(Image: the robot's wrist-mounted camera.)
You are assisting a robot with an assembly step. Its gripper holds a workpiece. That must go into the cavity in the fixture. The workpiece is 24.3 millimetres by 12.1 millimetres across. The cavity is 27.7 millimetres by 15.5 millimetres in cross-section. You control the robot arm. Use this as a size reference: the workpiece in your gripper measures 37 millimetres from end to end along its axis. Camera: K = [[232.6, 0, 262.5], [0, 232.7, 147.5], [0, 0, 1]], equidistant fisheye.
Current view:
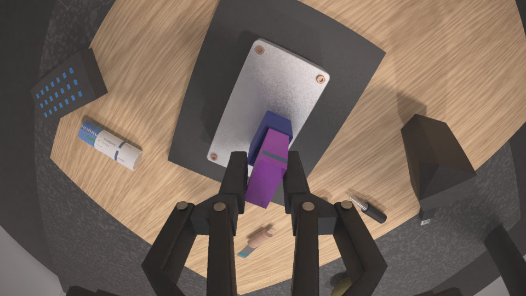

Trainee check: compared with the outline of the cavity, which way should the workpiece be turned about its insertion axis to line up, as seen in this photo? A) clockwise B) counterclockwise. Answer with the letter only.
A
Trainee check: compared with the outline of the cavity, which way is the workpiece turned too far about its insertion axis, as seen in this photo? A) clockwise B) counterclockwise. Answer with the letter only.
B
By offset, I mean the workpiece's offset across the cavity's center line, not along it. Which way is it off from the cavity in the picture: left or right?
Right
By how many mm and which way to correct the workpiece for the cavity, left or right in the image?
1.4 mm left
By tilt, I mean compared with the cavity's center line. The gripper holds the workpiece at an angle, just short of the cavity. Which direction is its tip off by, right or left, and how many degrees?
Right, 4 degrees
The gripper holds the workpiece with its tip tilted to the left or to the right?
The tip is tilted to the right.
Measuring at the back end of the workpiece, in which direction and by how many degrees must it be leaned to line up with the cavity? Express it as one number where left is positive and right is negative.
-4°
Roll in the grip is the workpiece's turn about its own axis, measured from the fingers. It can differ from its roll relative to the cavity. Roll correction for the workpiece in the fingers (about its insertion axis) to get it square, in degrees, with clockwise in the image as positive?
-22°
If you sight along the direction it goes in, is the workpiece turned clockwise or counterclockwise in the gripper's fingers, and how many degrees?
Clockwise, 22 degrees
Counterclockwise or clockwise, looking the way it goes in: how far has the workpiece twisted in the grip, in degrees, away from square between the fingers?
clockwise, 22 degrees
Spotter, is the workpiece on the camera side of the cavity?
Yes
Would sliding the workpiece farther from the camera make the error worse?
No
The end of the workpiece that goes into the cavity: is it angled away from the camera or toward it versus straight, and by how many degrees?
Away from the camera, 5°
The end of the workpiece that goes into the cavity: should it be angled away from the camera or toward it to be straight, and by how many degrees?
Toward the camera, 5°
